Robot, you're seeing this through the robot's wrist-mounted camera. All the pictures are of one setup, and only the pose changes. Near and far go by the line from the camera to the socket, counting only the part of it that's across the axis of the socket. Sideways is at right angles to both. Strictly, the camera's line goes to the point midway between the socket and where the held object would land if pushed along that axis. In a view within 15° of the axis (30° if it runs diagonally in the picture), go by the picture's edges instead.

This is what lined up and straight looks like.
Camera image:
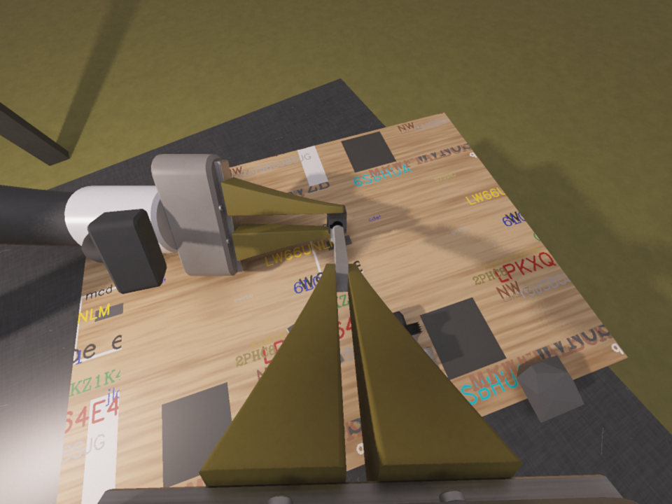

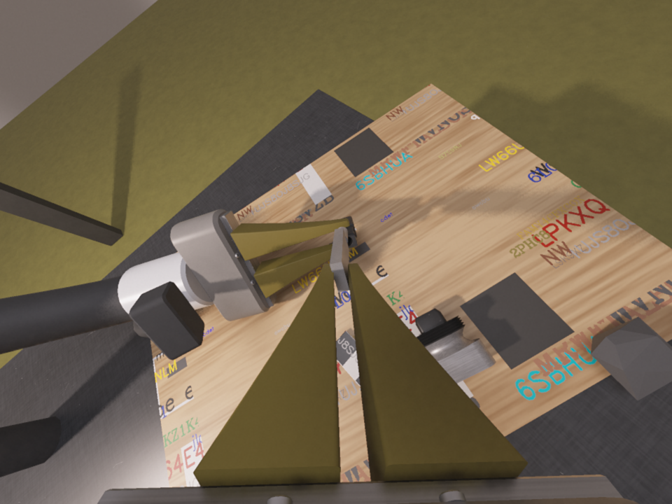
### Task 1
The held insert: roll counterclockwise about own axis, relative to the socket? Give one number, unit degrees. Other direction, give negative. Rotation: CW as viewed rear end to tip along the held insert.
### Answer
-3
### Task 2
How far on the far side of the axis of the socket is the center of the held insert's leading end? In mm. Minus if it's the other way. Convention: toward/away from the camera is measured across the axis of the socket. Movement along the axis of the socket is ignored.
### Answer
-11.5
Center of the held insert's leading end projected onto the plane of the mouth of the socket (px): (342, 230)

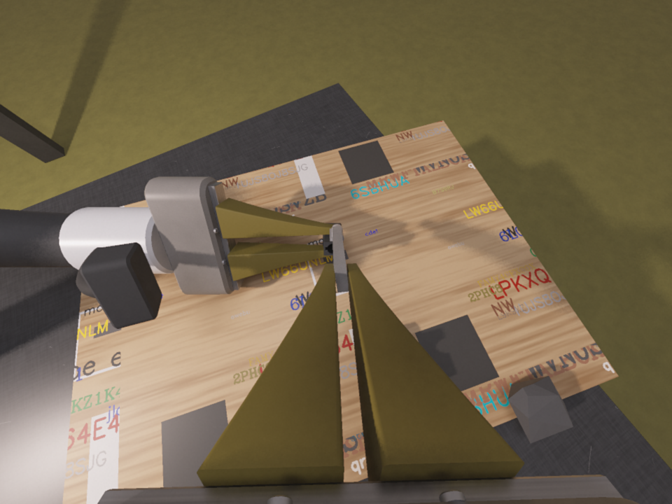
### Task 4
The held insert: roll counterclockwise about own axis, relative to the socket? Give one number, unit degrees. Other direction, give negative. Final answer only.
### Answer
7
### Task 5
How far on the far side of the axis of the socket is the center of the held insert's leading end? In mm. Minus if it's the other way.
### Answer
-20.4
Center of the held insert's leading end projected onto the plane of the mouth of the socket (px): (337, 228)

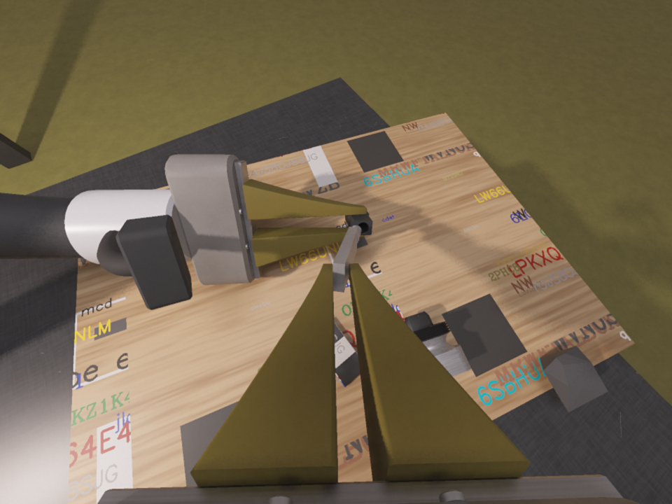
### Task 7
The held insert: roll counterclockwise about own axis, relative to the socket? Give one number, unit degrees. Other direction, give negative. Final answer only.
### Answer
0
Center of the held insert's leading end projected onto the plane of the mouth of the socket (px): (355, 228)

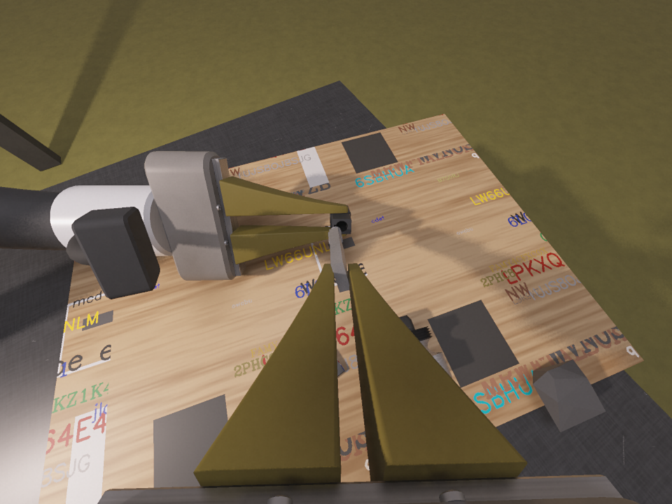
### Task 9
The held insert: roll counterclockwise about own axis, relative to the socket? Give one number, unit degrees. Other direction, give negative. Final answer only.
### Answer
15
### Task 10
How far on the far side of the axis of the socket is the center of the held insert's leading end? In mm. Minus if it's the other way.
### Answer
3.6
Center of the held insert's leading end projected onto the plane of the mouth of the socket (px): (335, 231)

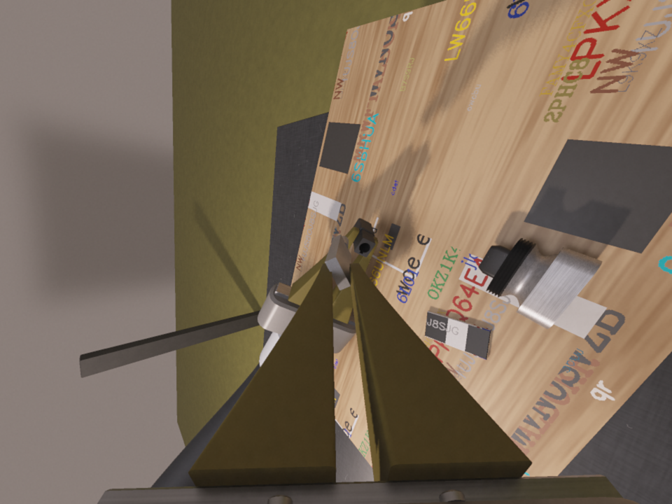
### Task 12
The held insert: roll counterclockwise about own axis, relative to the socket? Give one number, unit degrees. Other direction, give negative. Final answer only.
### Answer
-35
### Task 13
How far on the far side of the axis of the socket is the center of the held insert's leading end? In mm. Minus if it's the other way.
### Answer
-13.1
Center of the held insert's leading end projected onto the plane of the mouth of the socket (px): (343, 238)
